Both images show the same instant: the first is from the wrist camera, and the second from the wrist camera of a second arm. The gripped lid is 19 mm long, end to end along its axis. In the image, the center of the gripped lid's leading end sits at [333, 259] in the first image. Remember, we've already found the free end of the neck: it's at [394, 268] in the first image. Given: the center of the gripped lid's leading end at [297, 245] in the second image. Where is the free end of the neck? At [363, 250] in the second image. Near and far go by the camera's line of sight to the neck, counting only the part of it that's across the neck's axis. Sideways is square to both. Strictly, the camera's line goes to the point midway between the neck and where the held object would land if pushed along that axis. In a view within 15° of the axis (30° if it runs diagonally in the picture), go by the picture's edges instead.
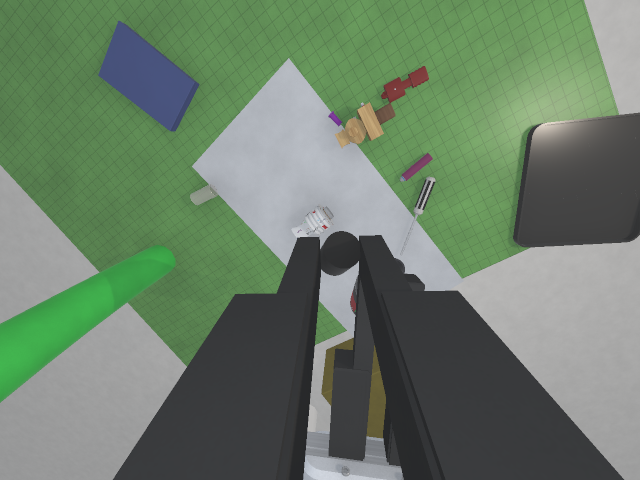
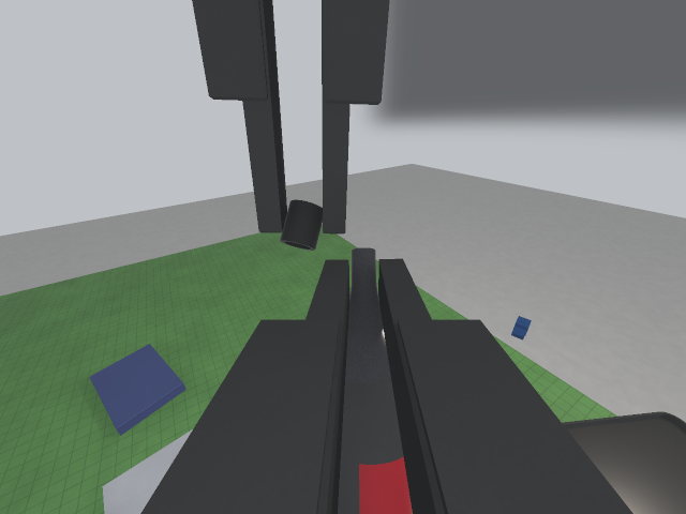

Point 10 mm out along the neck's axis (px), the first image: [398, 262]
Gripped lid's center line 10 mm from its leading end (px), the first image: [338, 254]
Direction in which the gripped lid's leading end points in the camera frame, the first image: [-0.16, 0.29, 0.94]
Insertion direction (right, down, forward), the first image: [0.07, 0.35, 0.93]
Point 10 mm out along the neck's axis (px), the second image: [363, 229]
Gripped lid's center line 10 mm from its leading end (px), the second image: [302, 225]
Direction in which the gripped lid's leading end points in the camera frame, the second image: [-0.22, 0.96, -0.14]
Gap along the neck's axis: 3 mm
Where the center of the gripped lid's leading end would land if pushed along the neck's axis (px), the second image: [297, 251]
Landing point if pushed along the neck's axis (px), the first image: [333, 260]
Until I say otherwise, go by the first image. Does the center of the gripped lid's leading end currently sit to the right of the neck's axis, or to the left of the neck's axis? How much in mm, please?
30 mm left
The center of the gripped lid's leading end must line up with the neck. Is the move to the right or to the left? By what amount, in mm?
30 mm right
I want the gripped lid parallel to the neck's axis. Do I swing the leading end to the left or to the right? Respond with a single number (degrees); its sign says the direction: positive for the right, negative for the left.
13.3
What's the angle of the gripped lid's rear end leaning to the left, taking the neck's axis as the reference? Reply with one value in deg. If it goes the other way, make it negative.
-13.3
